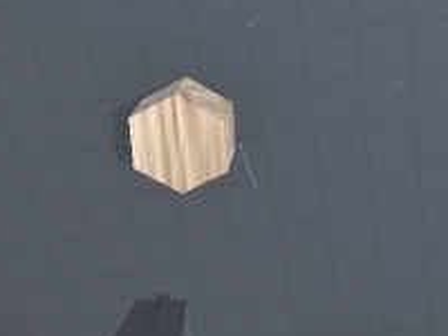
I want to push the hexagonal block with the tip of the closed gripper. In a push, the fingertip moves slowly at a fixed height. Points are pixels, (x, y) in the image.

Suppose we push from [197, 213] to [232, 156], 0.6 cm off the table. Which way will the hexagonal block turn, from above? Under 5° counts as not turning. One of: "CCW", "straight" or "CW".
CCW
